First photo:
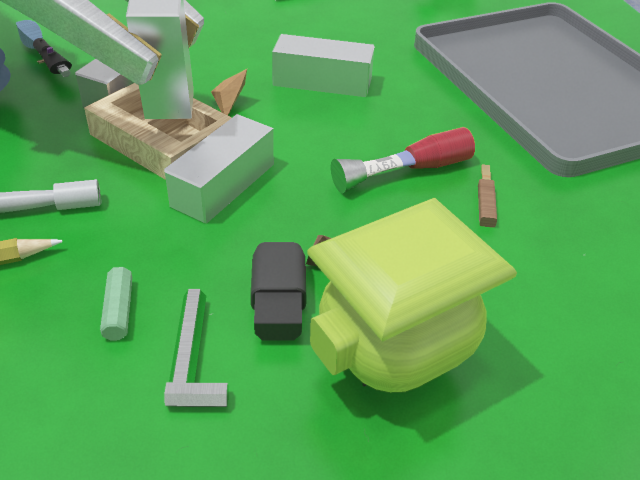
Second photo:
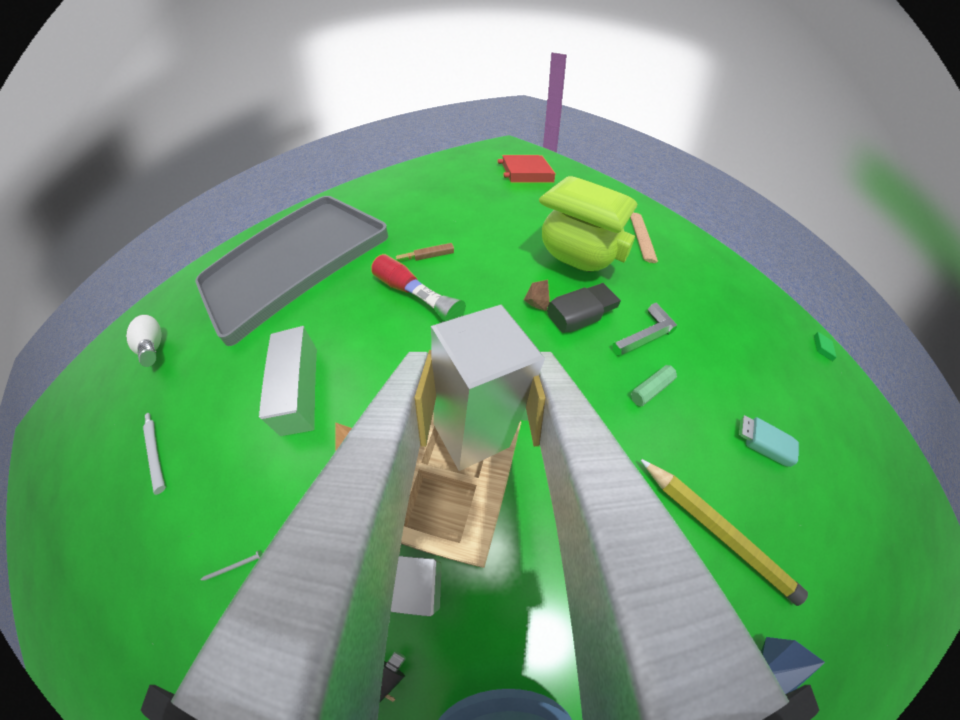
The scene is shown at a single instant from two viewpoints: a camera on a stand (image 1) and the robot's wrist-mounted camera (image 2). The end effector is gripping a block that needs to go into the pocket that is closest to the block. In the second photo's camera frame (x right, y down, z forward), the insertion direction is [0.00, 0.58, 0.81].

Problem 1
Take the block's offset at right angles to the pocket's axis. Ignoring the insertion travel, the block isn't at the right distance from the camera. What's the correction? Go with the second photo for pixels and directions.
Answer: Move it farther from the camera.

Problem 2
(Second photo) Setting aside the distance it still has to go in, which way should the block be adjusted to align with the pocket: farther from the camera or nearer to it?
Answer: Farther

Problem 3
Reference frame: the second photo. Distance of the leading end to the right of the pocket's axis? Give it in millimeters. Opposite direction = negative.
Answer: 6.0

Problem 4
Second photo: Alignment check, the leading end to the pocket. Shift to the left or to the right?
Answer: left

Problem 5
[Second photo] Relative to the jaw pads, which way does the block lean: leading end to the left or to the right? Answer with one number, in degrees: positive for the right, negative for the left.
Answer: -5.5

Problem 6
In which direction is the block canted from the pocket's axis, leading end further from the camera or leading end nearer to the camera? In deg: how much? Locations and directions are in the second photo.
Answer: 2.3° nearer

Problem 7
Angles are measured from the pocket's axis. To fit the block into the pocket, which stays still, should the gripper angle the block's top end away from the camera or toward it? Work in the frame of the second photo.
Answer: Angle the top end 2.3 degrees toward the camera.

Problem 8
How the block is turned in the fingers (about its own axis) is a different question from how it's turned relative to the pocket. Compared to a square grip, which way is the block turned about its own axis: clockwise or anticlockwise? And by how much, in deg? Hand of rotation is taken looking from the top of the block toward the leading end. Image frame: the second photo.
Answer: 28.8° anticlockwise

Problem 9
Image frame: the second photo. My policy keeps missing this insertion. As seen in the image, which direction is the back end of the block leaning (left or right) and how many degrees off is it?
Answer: Right, 6.0 degrees
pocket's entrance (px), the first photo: (182, 121)
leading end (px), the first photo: (170, 105)
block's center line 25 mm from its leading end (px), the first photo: (163, 64)
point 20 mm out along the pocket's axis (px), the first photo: (178, 88)
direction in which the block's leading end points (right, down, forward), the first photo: [-0.04, 0.65, 0.76]
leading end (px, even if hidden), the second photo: (471, 436)
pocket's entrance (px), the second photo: (457, 444)
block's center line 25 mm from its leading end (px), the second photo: (476, 405)
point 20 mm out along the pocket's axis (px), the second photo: (454, 425)
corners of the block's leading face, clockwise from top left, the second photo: (436, 425), (481, 407), (506, 447), (459, 469)
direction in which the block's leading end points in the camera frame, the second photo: [-0.10, 0.62, 0.78]
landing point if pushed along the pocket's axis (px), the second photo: (471, 448)
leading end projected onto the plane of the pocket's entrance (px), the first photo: (172, 126)

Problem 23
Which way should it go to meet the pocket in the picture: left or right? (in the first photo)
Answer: Right

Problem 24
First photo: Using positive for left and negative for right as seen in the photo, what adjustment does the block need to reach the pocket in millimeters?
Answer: -5.2 mm
